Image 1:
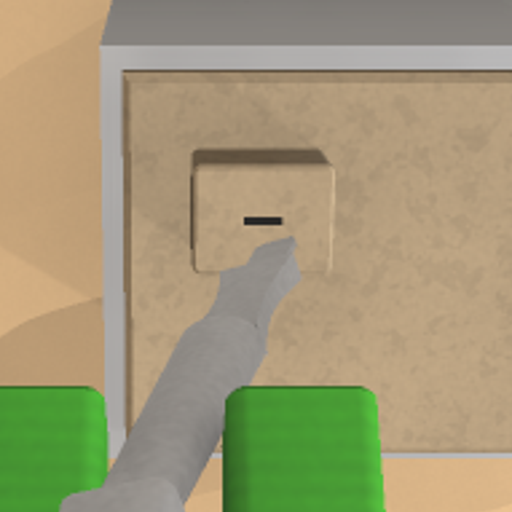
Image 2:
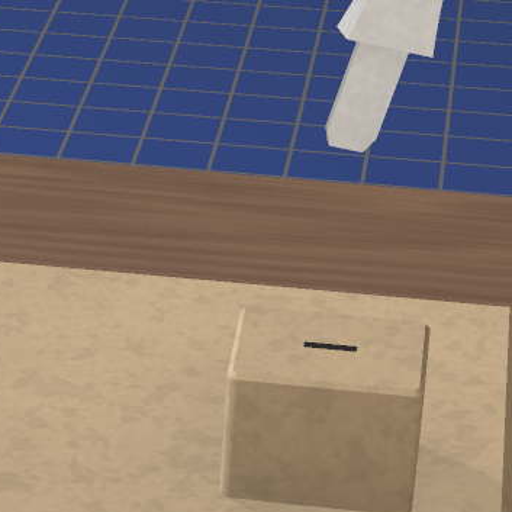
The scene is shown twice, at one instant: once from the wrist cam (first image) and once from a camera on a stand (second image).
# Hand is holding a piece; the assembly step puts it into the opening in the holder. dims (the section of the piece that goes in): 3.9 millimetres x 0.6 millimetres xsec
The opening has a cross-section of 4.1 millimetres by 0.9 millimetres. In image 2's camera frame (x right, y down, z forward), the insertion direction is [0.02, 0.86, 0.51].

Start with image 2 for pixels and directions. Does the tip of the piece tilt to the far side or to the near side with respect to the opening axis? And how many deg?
near side, 7 degrees
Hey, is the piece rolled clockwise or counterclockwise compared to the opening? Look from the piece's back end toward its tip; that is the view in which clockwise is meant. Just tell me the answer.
counterclockwise
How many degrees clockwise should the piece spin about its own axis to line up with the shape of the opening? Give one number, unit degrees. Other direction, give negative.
20
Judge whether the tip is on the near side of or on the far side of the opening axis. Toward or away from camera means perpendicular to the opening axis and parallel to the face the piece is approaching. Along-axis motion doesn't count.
near side
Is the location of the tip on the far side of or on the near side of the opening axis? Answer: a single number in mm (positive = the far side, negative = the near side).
-1.8
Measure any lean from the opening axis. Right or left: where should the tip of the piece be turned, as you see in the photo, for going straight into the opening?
right
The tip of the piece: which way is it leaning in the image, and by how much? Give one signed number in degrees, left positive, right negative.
15°
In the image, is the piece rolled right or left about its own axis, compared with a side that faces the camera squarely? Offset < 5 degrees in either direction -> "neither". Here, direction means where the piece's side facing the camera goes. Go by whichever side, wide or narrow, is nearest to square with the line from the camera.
right
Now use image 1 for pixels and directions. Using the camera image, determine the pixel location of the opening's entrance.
(263, 221)
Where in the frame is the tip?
(278, 242)
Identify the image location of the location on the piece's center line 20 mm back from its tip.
(233, 326)
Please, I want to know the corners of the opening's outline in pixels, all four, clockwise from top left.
(244, 216), (283, 216), (282, 225), (243, 225)
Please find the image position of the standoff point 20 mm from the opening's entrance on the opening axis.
(278, 266)
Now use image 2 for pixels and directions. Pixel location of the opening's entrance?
(330, 346)
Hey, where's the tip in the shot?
(345, 147)
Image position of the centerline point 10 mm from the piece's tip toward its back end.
(391, 23)
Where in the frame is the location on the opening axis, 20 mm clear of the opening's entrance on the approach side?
(350, 111)
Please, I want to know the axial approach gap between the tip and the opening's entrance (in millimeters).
17.8 mm
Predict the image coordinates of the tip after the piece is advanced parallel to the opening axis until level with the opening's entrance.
(327, 357)
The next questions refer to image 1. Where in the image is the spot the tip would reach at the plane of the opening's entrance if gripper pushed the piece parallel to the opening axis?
(265, 204)
